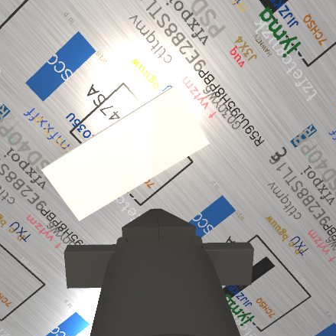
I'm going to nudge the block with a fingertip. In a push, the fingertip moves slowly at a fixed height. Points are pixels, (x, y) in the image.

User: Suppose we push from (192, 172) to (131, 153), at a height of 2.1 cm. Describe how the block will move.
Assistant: It slides, and turns counterclockwise by about 15° (seen from above).
